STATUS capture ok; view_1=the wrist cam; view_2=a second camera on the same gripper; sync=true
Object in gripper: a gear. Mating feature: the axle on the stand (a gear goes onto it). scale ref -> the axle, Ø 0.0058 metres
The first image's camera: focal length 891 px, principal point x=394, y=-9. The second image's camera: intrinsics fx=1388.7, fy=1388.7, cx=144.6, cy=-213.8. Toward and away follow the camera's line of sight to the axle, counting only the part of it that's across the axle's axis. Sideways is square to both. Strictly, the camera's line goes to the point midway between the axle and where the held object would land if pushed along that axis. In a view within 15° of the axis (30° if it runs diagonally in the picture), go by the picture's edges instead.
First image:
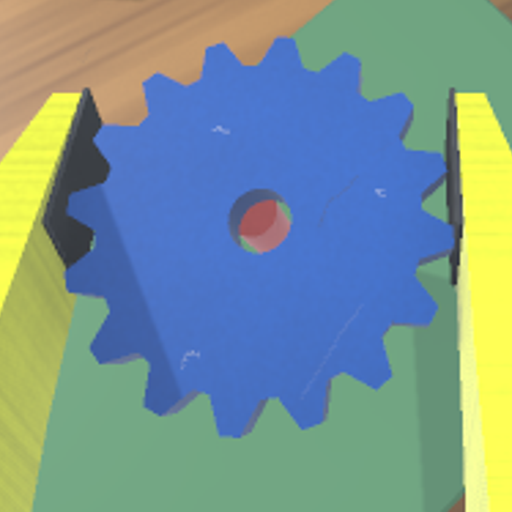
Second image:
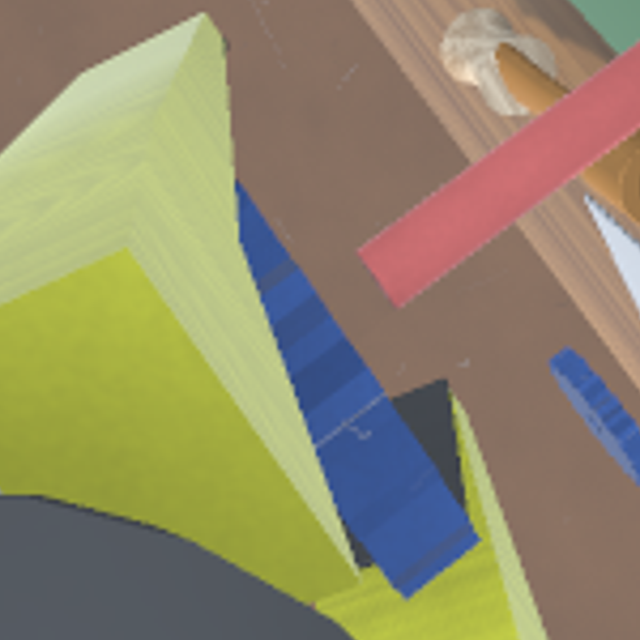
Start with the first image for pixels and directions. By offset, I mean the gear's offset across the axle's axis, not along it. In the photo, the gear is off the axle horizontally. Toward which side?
The right side
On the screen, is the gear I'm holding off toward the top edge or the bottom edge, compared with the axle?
bottom
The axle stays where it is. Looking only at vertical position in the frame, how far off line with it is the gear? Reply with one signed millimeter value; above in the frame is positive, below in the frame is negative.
-2.9 mm
